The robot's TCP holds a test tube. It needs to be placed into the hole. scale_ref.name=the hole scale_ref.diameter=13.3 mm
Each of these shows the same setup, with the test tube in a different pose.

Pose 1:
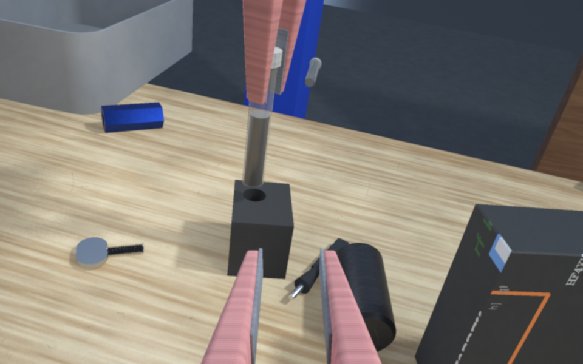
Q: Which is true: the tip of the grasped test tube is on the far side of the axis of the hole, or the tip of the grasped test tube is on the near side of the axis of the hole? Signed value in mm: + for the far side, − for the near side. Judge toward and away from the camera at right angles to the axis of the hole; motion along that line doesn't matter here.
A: -4.7
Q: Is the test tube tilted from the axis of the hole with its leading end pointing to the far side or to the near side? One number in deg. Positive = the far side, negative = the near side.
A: 0.0
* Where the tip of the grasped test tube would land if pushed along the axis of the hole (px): [250, 199]

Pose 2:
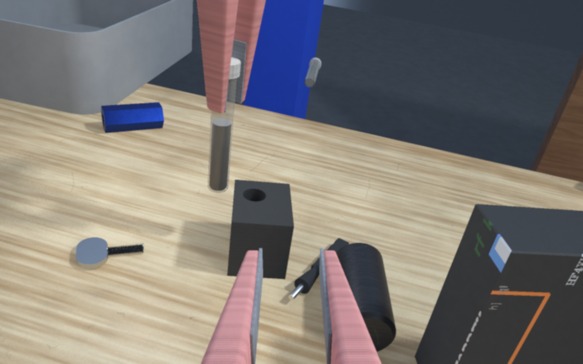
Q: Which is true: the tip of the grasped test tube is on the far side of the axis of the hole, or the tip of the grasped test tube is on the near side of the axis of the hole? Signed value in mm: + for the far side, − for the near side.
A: 4.2
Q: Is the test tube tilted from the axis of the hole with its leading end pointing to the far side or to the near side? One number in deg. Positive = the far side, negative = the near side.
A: 0.0
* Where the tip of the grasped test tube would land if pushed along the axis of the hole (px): [217, 188]

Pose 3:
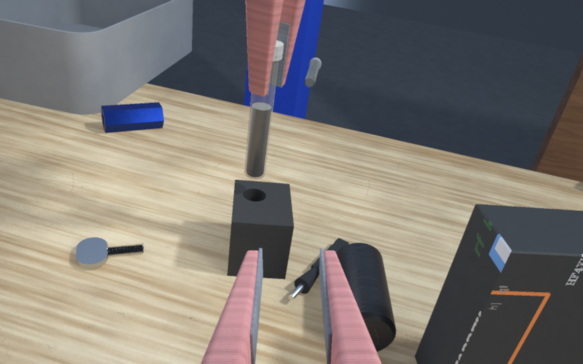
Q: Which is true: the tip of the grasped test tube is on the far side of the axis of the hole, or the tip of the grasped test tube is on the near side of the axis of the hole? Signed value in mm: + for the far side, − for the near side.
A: 3.2
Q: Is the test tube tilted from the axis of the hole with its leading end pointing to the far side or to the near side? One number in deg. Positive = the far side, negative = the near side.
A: 0.0
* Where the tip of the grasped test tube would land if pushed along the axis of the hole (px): [252, 191]

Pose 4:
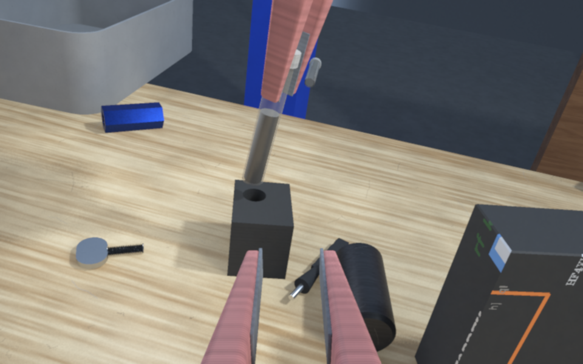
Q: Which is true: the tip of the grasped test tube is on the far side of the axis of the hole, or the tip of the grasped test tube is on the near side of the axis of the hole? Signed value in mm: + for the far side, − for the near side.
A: -3.3
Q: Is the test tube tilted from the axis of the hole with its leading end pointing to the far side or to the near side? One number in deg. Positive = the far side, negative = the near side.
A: -1.7
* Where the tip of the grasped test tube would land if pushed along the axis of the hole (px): [250, 197]
